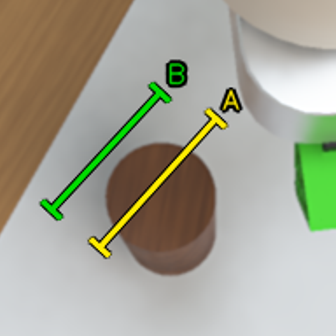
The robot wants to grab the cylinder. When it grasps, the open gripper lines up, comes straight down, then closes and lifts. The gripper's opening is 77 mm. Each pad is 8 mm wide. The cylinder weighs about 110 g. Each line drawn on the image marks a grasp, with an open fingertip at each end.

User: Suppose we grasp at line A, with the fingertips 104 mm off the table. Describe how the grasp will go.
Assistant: The fingers miss it, and close on air.
